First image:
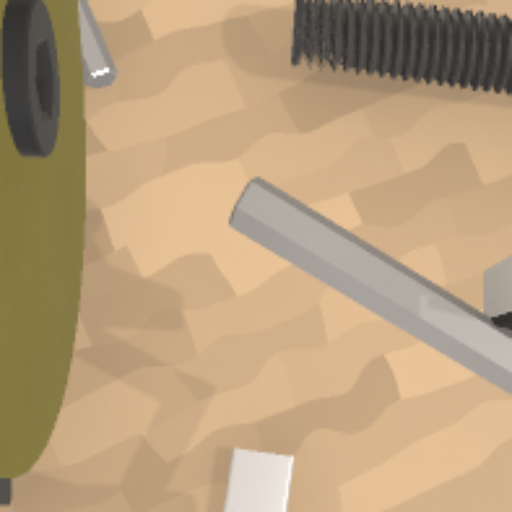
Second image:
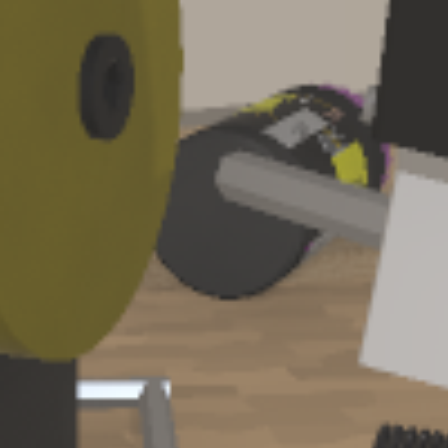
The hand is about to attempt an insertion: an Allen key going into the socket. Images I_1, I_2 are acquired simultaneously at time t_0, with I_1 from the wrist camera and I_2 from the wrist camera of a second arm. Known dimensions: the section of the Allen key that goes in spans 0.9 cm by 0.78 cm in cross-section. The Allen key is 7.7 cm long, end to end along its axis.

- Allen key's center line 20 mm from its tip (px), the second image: (311, 199)
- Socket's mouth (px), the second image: (114, 87)
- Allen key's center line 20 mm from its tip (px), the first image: (353, 267)
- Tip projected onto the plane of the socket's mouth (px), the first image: (59, 187)
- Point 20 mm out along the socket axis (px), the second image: (214, 93)
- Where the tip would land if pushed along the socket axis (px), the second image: (94, 162)

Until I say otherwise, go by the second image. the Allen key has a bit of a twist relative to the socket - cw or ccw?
ccw

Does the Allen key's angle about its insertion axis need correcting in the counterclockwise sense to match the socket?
No.
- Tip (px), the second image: (230, 173)
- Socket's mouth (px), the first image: (45, 79)

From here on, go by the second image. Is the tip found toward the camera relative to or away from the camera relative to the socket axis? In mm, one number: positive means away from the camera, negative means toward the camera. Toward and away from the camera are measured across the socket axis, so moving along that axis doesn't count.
-7.3

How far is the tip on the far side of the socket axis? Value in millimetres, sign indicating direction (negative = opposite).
-7.3

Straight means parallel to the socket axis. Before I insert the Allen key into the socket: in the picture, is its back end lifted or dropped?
Dropped

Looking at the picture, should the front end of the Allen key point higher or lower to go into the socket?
lower
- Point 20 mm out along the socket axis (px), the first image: (194, 92)
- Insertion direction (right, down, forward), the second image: [-0.90, -0.07, 0.42]
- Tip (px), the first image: (241, 199)
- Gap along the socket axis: 26.7 mm

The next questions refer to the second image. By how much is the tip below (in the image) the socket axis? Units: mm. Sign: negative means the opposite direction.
14.4

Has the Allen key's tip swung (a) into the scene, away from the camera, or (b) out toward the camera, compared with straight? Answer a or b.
a
